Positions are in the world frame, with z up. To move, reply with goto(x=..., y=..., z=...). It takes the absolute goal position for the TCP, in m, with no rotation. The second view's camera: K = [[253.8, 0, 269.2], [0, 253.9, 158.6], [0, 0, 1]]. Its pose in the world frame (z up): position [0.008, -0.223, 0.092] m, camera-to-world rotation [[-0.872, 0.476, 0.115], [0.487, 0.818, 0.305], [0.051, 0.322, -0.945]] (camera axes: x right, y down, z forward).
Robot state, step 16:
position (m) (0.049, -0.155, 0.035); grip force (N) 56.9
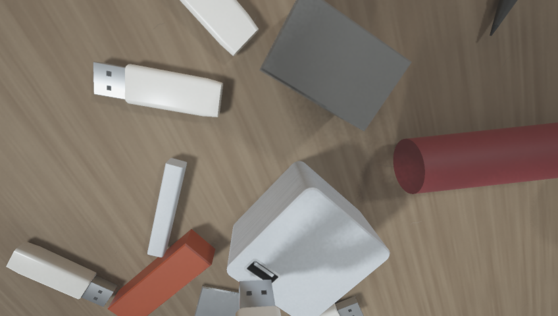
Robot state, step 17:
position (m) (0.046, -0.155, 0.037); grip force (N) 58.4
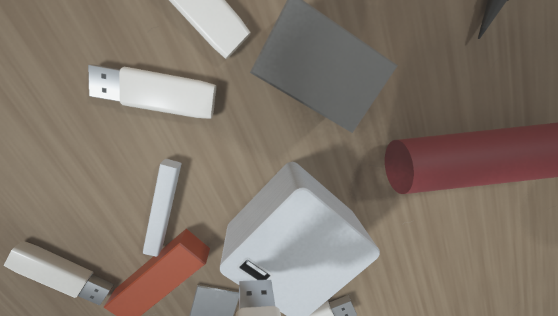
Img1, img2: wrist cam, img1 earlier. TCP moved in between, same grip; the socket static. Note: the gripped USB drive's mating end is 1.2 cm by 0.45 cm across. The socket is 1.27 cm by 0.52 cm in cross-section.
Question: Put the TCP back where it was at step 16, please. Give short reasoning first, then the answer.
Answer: Now at (0.046, -0.155, 0.037)
Move by (0.003, 0.000, -0.002)
x: 0.046 + 0.003 = 0.049
y: -0.155 + 0.000 = -0.155
z: 0.037 - 0.002 = 0.035
Answer: goto(x=0.049, y=-0.155, z=0.035)
